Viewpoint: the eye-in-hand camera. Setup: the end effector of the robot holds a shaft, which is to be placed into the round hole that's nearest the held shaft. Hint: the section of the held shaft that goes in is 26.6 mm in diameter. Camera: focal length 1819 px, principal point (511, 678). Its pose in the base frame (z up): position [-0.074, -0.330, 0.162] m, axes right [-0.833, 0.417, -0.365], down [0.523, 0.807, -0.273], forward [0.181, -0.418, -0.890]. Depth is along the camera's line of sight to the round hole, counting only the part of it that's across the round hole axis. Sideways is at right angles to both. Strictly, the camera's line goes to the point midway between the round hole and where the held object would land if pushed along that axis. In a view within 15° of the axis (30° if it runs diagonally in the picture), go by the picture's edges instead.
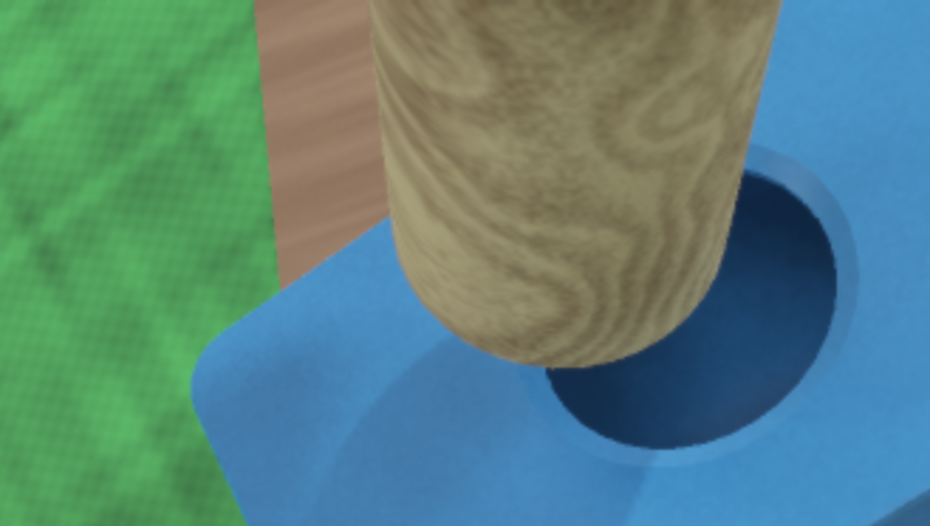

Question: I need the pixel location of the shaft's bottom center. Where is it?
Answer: (559, 215)
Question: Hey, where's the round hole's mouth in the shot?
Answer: (679, 299)
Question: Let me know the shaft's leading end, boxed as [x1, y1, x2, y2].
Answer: [392, 70, 725, 367]
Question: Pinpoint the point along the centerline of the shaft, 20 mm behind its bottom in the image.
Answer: (568, 61)
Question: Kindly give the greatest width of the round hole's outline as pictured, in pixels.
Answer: 318 px
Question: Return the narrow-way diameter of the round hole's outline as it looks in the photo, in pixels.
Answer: 265 px
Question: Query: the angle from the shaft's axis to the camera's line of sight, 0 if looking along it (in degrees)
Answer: 30.8°
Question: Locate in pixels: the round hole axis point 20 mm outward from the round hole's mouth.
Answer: (605, 180)
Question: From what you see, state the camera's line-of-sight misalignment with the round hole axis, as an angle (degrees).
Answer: 32.3°
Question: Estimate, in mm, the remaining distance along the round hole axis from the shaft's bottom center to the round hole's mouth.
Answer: 16.5 mm
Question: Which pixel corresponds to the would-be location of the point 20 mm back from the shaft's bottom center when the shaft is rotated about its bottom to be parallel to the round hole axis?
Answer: (461, 71)
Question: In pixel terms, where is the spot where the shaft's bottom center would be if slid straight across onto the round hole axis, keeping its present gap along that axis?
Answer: (619, 203)
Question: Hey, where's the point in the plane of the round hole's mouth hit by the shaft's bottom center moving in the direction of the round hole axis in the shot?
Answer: (624, 310)
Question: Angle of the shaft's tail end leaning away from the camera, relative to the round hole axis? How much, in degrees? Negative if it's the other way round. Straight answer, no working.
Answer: -11.0
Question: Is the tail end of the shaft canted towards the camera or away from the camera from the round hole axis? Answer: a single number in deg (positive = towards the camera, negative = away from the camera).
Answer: 11.0
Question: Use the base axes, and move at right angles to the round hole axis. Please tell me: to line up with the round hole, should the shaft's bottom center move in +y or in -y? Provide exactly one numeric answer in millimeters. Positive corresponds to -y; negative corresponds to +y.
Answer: -2.3
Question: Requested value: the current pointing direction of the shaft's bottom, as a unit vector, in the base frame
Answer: [0.33, -0.18, -0.93]
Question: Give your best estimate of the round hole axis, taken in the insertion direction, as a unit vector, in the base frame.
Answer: [0.00, 0.00, -1.00]
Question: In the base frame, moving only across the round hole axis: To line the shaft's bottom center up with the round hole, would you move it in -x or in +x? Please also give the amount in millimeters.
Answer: -x, 4.5 mm
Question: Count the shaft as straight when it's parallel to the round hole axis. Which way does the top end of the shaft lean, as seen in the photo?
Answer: Right
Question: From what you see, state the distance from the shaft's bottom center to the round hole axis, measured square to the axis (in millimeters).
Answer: 5.0 mm
